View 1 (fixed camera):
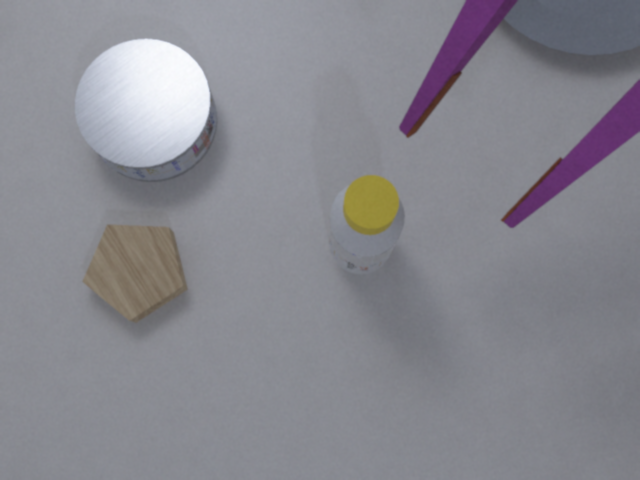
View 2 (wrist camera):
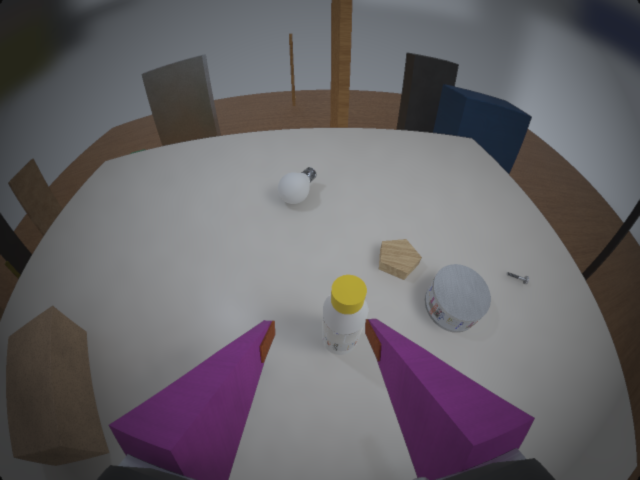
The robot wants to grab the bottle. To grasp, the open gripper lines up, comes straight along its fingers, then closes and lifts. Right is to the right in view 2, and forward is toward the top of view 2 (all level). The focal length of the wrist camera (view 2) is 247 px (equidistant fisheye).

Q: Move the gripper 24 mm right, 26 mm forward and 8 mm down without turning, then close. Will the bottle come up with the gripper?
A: No.
